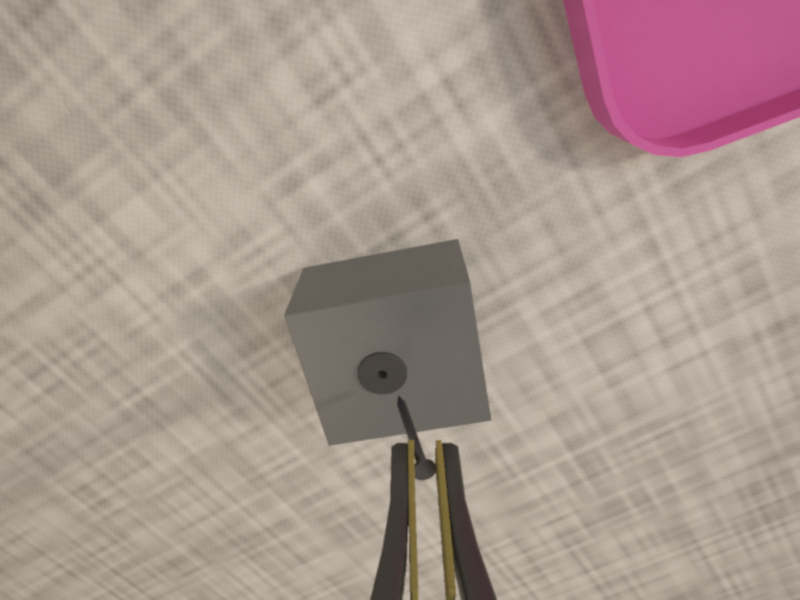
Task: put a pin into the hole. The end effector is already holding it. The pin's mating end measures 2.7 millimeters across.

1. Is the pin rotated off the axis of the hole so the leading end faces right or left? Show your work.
Leading end at (398, 396)
30 mm back along its center line: (423, 468)
If it were straight, that would be at (398, 472)
The difference has a component of 25.5 px right
At about 4.12 px/mm, that's 25.5 / 4.12 = 6.2 mm
Its tail end leans asin(6.2 / 30) = 12° that way, so its leading end points left
So: Left
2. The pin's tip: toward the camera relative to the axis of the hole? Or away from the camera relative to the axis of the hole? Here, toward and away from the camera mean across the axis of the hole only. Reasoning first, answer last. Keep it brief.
Leading end at (398, 396), hole at (382, 375)
Gap along the axis ≈ 9.3 mm
Pushed straight in, it lands at (398, 377)
Its miss has a component of 1.8 px away from the camera
Scale that way ≈ 2.67 px/mm
Offset = 1.8 / 2.67 = 0.7 mm
So: Away
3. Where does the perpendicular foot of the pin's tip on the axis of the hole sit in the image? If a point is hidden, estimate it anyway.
(381, 393)
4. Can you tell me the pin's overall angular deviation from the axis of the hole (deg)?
12
